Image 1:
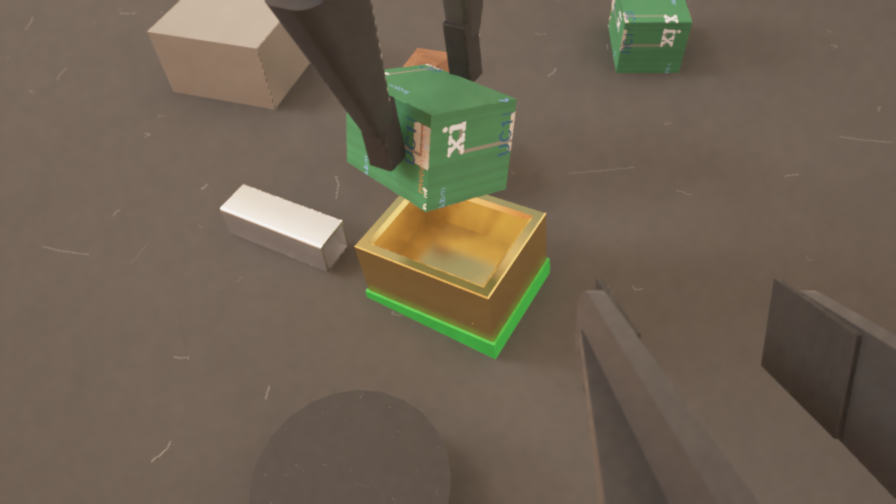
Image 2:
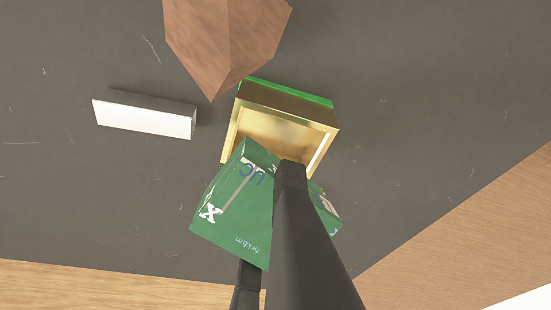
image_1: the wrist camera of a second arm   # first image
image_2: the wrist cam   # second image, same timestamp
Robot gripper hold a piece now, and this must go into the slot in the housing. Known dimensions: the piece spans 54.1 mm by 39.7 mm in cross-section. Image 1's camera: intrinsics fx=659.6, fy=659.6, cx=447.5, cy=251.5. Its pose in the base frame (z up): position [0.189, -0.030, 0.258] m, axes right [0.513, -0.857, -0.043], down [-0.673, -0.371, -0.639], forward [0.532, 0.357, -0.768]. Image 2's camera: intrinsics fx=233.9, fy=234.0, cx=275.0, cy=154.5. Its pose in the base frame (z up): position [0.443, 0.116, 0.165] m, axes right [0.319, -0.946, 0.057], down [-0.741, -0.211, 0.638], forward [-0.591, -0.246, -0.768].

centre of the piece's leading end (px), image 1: (424, 175)
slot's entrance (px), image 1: (450, 229)
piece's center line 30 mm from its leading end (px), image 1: (428, 103)
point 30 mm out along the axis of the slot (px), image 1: (441, 178)
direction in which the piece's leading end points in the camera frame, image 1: [-0.07, 0.87, 0.50]
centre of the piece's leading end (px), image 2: (264, 188)
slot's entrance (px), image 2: (275, 147)
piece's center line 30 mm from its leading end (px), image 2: (267, 218)
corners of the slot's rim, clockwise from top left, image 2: (243, 108), (327, 134), (302, 178), (229, 158)
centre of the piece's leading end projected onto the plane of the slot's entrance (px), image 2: (267, 152)
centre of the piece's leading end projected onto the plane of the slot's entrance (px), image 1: (435, 235)
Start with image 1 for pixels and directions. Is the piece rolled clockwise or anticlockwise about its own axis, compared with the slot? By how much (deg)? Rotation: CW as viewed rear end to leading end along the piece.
clockwise, 19.6 deg
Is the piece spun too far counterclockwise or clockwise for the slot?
Clockwise
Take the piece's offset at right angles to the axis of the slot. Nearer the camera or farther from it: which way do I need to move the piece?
Farther from it.
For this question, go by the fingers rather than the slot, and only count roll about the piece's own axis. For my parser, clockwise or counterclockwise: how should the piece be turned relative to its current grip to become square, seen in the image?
counterclockwise
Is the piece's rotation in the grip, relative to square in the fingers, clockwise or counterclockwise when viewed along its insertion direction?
Clockwise
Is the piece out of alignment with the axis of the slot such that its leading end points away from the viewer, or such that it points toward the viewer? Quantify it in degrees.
toward, 16.6 deg
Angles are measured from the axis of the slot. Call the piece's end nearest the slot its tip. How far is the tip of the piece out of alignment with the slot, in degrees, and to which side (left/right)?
12.7 degrees, left
